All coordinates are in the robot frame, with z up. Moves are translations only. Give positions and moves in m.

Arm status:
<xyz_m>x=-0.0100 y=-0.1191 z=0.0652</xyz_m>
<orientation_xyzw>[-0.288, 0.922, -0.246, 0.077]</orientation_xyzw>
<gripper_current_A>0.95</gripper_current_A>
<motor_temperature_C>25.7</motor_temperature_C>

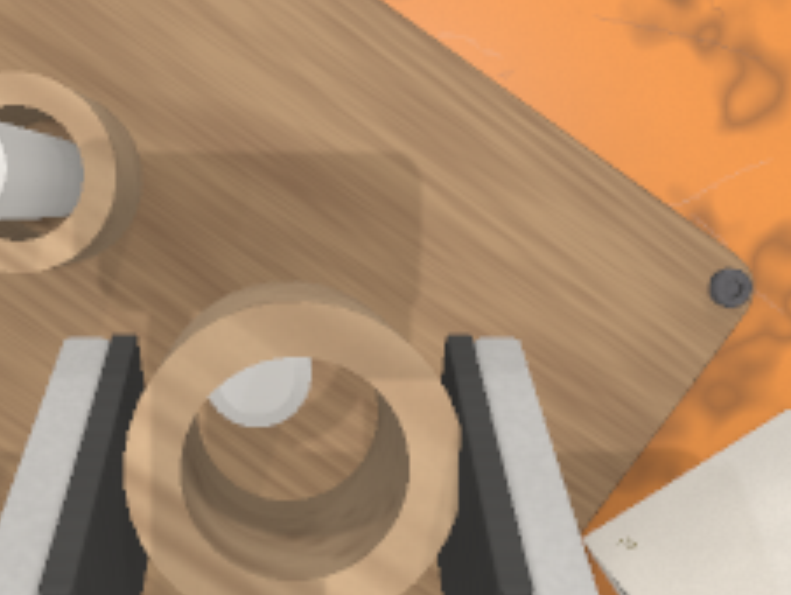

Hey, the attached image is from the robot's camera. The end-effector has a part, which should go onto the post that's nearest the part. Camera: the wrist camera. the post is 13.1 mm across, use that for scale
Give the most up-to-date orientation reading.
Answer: [-0.288, 0.922, -0.246, 0.077]
